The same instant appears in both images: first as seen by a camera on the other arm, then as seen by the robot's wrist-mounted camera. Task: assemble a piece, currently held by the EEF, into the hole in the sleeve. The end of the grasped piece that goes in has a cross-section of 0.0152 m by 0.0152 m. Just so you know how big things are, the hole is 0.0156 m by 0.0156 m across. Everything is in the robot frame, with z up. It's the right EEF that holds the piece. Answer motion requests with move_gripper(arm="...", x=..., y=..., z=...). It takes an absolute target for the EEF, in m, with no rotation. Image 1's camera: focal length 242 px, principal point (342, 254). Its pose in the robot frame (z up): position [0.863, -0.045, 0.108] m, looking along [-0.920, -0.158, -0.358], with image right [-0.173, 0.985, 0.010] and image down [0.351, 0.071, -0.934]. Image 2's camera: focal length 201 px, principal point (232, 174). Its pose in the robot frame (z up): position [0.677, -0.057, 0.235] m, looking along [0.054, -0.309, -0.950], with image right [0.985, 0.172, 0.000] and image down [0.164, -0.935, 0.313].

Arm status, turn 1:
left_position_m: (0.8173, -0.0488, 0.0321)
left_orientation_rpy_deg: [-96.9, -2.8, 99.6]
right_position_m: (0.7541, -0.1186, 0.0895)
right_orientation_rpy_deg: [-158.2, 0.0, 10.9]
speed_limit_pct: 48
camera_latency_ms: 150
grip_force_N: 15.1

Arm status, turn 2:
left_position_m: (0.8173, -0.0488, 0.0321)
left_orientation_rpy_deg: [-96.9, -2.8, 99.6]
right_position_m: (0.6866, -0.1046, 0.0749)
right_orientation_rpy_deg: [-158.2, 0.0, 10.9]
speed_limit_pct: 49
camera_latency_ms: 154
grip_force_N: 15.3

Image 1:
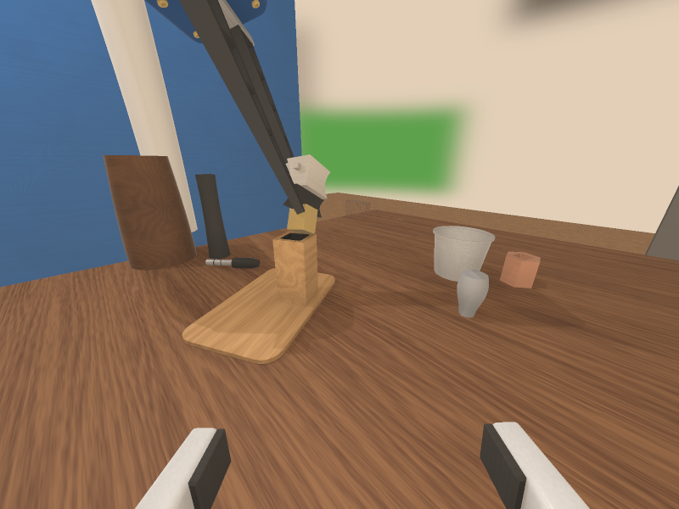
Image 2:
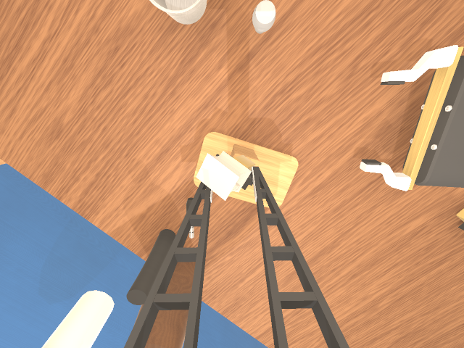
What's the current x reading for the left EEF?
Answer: 0.8173 m

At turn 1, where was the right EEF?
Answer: (0.7541, -0.1186, 0.0895)

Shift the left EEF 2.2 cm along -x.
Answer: move_gripper(arm="left", x=0.7953, y=-0.0488, z=0.0321)
